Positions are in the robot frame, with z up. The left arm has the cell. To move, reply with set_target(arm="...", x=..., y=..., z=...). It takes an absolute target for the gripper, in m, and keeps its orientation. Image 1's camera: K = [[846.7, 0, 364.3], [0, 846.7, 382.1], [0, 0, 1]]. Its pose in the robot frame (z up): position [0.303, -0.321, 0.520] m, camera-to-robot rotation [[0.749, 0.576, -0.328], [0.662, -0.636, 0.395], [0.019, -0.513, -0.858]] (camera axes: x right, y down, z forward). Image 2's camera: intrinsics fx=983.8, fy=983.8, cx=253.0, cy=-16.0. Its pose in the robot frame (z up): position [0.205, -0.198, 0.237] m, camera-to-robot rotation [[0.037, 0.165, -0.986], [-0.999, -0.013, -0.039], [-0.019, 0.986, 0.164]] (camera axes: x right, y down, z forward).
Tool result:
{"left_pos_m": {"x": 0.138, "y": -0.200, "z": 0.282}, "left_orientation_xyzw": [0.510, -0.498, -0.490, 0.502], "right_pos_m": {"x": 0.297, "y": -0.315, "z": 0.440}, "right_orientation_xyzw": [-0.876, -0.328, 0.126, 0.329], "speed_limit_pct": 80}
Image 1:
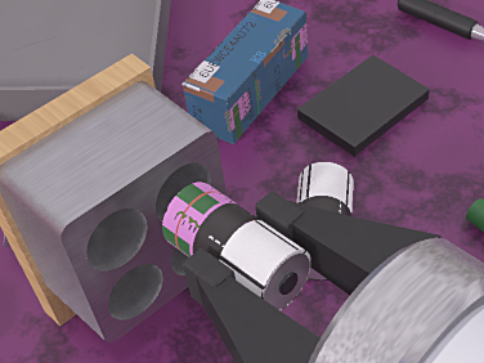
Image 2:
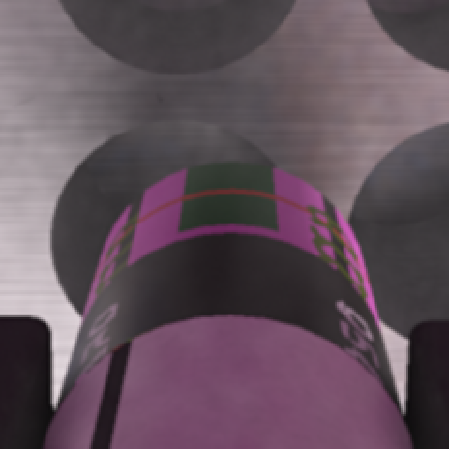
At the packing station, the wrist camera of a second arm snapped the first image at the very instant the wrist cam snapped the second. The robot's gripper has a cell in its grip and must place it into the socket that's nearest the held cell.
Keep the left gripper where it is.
set_target(arm="left", x=0.138, y=-0.200, z=0.282)
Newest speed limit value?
80%
